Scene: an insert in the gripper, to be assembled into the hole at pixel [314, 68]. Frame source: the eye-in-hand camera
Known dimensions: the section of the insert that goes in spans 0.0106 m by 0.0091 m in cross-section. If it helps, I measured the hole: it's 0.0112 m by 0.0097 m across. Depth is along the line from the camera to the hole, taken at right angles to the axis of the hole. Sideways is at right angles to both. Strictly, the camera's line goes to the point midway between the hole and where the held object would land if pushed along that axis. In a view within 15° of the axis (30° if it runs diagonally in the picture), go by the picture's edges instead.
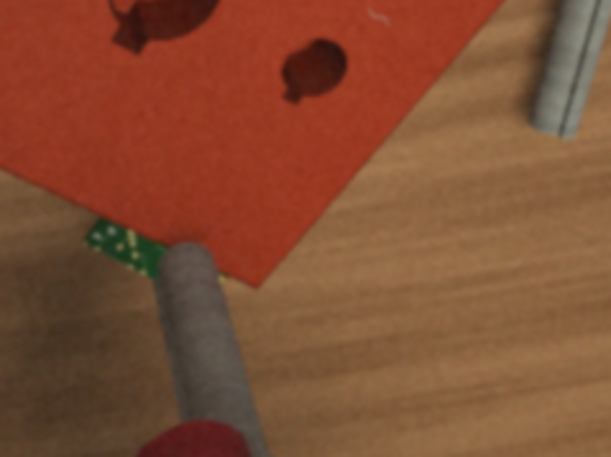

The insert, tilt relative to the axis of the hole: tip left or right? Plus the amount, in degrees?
1° right
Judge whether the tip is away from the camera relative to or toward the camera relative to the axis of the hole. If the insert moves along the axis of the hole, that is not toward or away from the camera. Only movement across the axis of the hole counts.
Away
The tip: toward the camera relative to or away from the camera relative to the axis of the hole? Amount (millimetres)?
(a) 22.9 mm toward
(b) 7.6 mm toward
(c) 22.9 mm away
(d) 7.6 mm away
c
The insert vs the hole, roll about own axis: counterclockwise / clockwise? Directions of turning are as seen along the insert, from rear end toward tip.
Clockwise
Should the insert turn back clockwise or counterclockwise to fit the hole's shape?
counterclockwise
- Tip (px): [186, 265]
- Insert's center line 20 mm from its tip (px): [206, 346]
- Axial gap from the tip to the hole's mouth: 4.1 mm
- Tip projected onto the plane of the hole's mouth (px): [182, 251]
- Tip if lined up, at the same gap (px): [321, 80]
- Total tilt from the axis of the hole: 1°
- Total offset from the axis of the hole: 36.8 mm
